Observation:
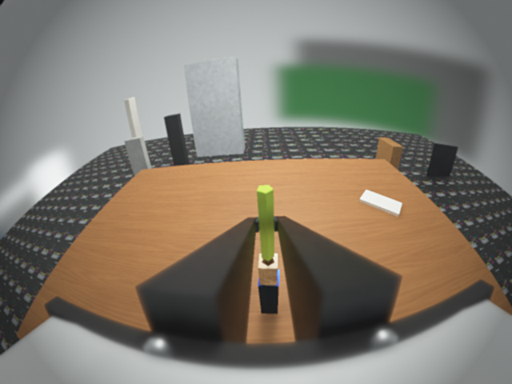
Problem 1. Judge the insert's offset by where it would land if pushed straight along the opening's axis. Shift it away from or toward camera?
Away
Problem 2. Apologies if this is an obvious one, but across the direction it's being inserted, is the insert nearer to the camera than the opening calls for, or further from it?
nearer
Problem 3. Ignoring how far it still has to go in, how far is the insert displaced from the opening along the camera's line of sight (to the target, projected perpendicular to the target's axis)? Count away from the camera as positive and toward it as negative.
-3 mm
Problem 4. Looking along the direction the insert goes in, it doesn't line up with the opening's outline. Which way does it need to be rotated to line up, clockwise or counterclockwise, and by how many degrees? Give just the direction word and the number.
clockwise 9
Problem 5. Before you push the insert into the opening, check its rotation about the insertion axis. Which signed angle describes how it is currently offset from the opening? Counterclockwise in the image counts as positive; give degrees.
+9°
